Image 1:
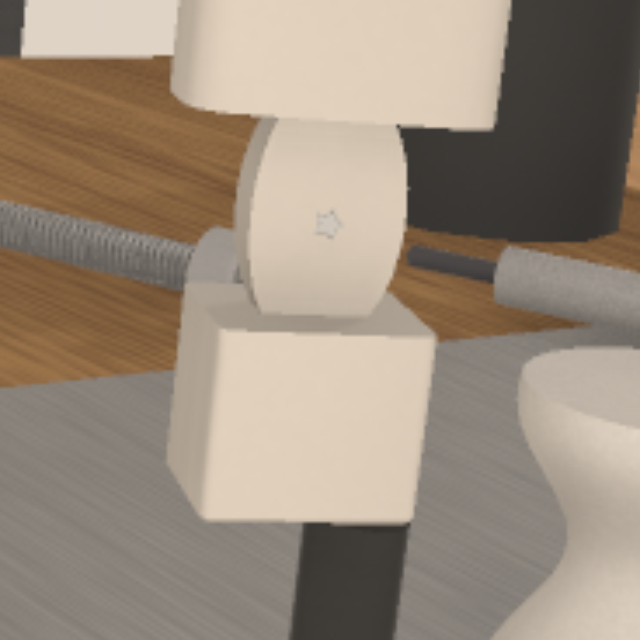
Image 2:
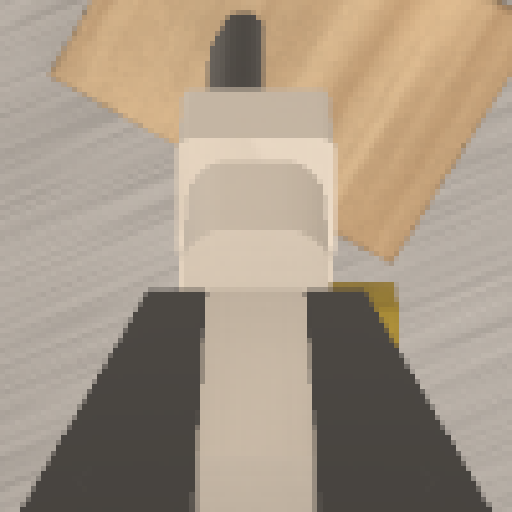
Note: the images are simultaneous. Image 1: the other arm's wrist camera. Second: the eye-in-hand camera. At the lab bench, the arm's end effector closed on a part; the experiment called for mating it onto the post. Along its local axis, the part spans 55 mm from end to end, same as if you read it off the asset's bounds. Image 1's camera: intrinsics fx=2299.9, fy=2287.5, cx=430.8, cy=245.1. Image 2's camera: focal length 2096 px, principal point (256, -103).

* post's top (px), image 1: (357, 517)
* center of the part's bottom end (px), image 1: (286, 493)
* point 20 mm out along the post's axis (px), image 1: (398, 192)
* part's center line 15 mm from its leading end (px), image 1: (315, 251)
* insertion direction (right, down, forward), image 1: [-0.13, 0.97, 0.22]
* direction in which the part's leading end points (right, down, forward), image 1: [-0.13, 0.97, 0.22]
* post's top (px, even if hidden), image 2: (230, 221)
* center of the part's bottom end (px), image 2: (256, 173)
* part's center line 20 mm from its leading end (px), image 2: (256, 280)
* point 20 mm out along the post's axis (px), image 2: (227, 333)
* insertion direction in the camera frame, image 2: [0.00, -0.21, 0.98]
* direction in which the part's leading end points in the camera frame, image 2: [0.00, -0.21, 0.98]
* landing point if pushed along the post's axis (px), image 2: (256, 169)
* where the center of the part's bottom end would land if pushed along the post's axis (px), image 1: (285, 505)

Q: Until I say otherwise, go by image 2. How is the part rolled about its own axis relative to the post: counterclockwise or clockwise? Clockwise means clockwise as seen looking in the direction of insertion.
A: counterclockwise

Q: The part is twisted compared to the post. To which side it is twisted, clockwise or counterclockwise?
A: Counterclockwise

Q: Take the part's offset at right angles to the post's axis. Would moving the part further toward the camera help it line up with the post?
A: No

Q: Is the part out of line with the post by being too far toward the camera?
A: Yes

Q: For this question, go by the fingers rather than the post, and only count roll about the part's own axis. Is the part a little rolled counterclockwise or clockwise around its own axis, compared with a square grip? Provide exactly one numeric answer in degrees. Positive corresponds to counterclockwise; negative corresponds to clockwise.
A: 0

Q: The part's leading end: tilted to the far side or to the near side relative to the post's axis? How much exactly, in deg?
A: 0°

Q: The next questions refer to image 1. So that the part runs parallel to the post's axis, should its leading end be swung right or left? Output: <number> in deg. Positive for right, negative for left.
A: 0
